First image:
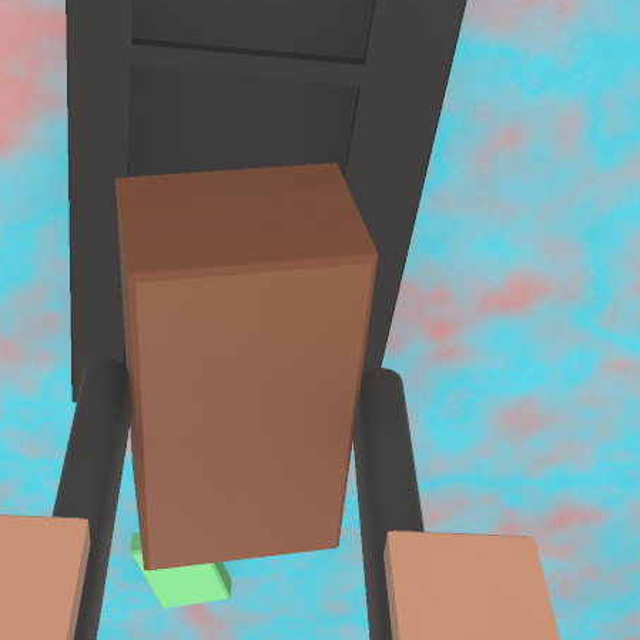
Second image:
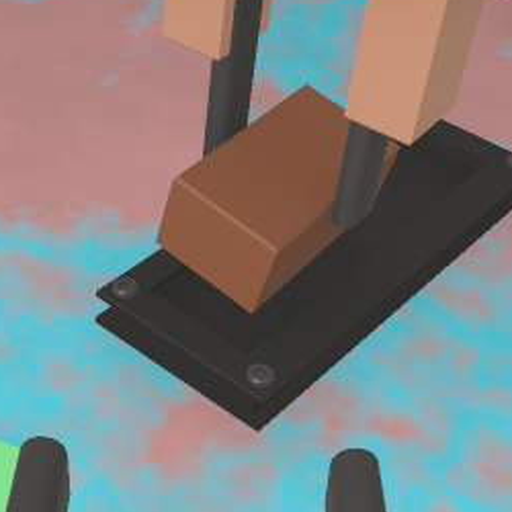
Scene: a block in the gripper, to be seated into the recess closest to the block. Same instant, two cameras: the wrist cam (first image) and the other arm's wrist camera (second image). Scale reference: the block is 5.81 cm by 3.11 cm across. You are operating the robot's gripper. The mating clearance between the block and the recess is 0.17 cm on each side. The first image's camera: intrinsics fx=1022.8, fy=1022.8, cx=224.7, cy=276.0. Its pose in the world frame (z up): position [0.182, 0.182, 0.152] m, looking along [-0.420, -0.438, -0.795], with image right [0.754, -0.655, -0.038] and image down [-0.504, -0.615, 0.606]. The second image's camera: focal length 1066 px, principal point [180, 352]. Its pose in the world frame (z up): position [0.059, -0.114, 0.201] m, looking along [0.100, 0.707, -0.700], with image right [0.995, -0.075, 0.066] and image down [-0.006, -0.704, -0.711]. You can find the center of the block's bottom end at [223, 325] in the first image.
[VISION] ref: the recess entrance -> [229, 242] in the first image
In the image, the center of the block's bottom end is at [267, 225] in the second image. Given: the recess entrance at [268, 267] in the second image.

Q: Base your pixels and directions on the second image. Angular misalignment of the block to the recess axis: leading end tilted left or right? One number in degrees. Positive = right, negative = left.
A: -9.4
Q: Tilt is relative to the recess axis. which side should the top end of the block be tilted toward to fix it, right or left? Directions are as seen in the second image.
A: left
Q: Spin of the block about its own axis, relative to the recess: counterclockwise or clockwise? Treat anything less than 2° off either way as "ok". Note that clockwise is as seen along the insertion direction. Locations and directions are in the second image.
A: Counterclockwise
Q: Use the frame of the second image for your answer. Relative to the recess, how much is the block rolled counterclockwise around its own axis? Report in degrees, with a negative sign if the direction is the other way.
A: 3.7
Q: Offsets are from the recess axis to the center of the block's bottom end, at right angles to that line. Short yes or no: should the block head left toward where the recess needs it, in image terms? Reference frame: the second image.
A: No
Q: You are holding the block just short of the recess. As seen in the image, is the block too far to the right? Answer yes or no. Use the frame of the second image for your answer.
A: No
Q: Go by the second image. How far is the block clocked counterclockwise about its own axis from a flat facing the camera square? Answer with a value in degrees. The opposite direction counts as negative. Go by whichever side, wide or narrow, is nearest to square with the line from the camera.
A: -20.6
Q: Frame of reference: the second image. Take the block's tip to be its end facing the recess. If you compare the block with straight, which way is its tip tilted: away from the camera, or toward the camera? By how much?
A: Away from the camera, 5.8 degrees
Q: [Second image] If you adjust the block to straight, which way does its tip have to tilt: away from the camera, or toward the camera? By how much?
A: Toward the camera, 5.8 degrees
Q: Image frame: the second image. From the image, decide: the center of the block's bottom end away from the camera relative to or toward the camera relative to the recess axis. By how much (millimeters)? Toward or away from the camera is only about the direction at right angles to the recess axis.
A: Toward, 3 mm
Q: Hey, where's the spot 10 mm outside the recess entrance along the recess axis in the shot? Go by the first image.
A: [227, 279]
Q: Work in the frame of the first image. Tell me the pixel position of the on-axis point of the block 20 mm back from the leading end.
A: [245, 416]
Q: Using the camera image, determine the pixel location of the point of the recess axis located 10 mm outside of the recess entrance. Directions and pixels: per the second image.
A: [273, 239]
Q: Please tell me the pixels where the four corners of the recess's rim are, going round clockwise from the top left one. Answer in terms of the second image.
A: [148, 289], [286, 195], [381, 247], [248, 354]
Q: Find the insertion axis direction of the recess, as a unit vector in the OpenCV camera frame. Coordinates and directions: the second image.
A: [-0.07, 0.71, 0.70]
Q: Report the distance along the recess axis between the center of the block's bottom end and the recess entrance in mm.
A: 17 mm
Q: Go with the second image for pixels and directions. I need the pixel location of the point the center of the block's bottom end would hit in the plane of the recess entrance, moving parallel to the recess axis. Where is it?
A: [260, 274]
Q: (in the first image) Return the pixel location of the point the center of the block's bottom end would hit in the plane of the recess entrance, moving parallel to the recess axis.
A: [227, 261]
